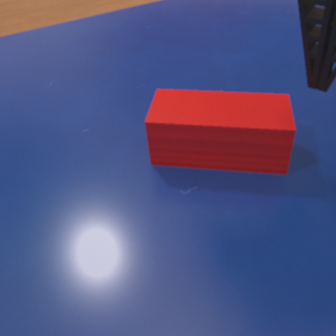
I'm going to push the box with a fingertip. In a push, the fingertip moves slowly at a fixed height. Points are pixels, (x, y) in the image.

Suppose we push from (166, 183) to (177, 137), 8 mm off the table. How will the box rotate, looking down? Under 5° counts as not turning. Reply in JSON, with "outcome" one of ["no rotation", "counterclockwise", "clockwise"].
{"outcome": "clockwise"}
